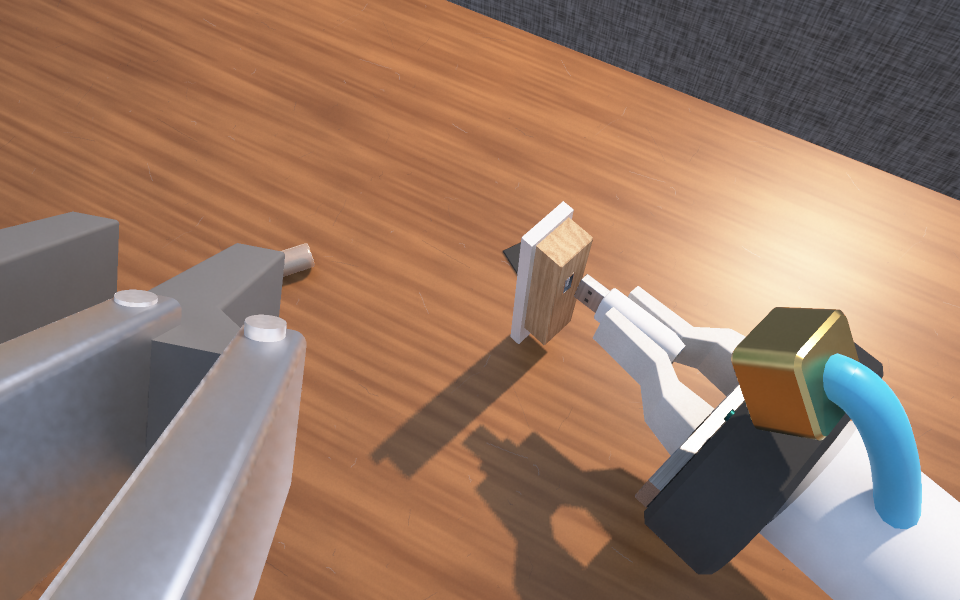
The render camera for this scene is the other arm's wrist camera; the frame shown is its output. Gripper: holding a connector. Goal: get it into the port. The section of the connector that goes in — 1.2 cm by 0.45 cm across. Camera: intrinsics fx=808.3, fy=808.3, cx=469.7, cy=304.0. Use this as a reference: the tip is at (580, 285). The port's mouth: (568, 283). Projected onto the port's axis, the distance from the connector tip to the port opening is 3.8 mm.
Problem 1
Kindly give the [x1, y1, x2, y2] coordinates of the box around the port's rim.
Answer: [562, 273, 574, 293]
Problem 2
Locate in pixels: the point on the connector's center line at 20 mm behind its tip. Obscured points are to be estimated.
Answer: (619, 314)
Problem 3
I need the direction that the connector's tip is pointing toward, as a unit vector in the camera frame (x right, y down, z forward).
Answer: [-0.75, -0.60, 0.28]
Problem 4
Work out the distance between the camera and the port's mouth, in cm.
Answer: 33.2 cm
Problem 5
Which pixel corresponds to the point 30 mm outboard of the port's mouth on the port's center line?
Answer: (624, 332)
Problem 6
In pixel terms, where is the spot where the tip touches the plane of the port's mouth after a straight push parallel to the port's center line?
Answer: (573, 279)
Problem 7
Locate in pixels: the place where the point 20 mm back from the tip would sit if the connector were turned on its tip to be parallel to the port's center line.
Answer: (617, 317)
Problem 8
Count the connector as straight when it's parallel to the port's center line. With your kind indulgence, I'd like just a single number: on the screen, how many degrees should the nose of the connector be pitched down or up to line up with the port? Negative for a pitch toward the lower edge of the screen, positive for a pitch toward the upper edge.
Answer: +4°
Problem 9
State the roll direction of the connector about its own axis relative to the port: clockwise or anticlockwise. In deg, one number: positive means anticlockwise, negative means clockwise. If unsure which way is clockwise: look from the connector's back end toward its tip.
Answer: -13
